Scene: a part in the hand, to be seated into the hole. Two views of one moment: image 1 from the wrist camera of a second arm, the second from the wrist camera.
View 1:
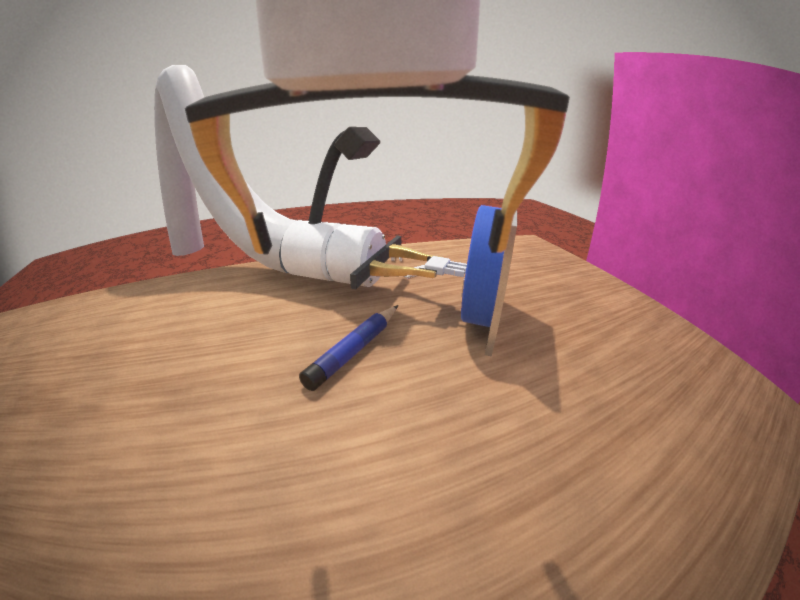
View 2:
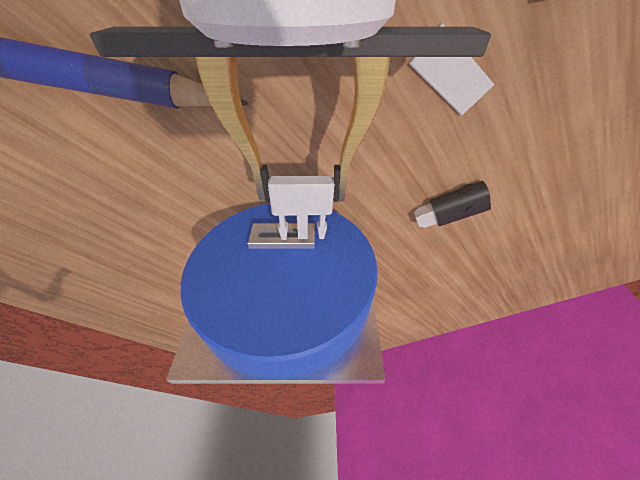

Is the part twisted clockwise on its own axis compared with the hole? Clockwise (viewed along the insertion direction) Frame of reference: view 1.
No

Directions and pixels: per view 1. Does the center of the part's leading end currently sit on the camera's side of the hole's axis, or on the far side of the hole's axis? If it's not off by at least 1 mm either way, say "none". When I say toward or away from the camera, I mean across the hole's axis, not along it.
Far side

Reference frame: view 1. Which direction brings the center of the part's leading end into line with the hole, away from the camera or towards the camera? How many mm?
Towards, 9.4 mm

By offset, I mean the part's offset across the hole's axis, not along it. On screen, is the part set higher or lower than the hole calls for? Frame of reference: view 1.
higher

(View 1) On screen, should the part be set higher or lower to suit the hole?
lower

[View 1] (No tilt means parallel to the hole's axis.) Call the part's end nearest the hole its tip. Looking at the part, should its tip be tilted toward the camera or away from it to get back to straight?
away
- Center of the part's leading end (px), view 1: (466, 270)
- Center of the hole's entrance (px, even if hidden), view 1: (465, 280)
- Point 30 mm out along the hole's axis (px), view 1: (433, 274)
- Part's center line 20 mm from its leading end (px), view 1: (445, 266)
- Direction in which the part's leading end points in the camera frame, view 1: [0.93, 0.20, -0.30]
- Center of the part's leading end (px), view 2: (302, 235)
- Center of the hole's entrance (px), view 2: (282, 232)
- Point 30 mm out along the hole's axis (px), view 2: (275, 189)
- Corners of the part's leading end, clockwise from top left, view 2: (281, 232), (323, 231), (324, 239), (281, 240)
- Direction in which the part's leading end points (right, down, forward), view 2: [-0.03, 0.68, 0.73]
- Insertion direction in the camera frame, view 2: [0.00, 0.68, 0.73]
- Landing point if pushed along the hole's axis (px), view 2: (303, 238)
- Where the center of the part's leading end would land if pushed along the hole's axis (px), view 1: (468, 270)

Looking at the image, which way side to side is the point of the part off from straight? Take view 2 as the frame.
Left

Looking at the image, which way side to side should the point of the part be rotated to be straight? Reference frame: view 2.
Right

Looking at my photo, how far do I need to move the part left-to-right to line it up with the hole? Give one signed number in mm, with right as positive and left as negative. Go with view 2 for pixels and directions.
-11.3 mm
